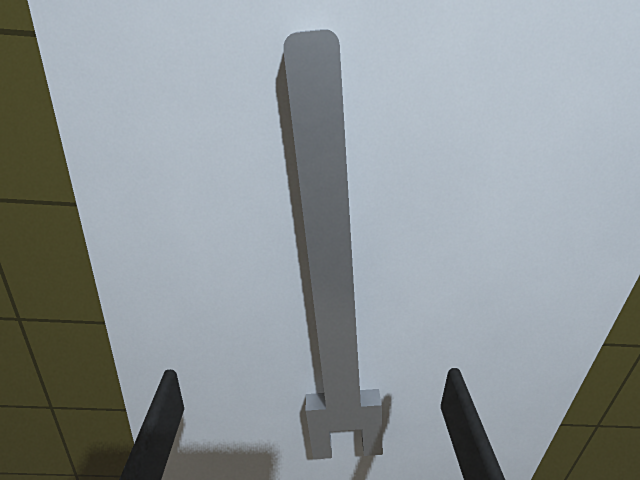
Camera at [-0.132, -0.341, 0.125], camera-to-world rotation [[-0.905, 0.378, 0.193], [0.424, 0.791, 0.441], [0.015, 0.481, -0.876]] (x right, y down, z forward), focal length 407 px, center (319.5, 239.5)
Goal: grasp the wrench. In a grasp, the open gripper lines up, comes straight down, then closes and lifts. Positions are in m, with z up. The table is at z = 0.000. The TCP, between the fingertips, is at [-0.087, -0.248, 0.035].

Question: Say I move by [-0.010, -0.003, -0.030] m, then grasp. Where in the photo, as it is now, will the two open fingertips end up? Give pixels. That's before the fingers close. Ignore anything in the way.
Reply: [222, 310] and [443, 310]

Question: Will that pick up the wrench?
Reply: Yes

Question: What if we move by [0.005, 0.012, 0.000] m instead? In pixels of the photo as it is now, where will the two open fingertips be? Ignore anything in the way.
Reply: [188, 416] and [437, 415]

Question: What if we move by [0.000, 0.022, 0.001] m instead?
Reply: [217, 432] and [462, 430]

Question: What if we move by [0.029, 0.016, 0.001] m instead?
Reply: [136, 446] and [377, 444]
